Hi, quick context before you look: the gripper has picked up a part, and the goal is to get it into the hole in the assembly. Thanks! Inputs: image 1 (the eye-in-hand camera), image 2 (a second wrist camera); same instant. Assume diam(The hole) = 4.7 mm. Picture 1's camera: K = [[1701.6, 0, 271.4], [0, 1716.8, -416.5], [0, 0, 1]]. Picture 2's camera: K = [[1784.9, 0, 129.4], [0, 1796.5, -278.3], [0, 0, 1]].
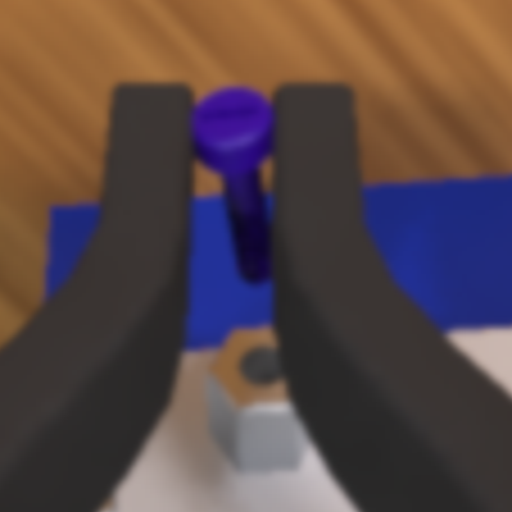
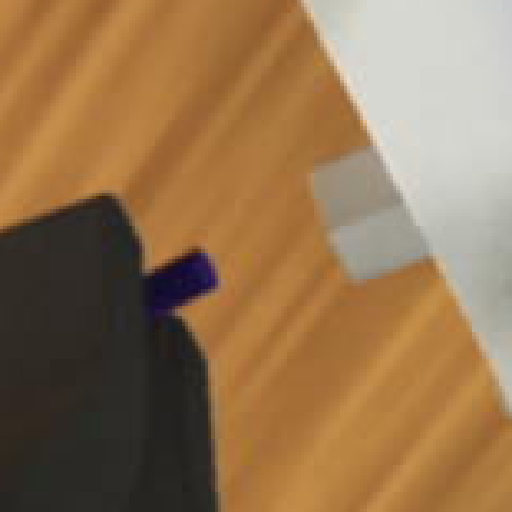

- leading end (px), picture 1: (258, 269)
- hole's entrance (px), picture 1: (263, 365)
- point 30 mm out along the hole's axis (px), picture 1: (254, 120)
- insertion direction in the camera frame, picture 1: [0.02, 0.91, 0.42]
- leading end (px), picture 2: (206, 267)
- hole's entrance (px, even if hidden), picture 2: (331, 223)
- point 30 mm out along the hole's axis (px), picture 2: (13, 348)
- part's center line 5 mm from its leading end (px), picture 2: (156, 293)
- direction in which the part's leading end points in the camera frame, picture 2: [0.85, -0.49, -0.20]
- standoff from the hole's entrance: 11.5 mm
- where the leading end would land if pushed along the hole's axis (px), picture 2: (331, 218)
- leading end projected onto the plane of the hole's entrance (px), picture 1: (261, 359)

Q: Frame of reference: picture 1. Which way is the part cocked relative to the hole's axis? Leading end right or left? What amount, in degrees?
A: right, 6°

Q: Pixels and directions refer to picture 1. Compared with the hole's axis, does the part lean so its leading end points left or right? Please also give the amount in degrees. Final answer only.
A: right, 6°

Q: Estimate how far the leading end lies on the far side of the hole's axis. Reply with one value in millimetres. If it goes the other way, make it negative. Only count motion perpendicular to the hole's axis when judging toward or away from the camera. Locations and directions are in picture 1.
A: 0.7

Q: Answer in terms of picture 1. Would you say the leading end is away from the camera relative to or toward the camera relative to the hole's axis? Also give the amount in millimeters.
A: away, 0.7 mm

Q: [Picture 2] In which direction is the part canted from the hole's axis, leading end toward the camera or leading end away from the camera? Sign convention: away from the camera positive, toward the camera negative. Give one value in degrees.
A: -4
